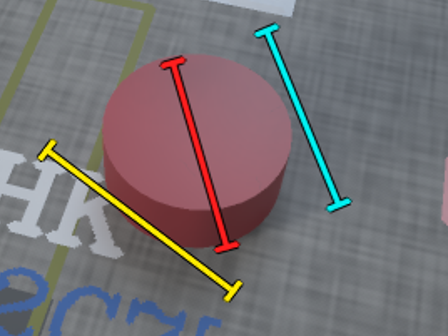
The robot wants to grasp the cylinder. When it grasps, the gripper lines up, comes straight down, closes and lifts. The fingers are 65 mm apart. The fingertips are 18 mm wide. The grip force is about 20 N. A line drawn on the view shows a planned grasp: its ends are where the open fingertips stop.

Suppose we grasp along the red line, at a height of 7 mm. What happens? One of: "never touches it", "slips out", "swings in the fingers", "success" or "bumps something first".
success
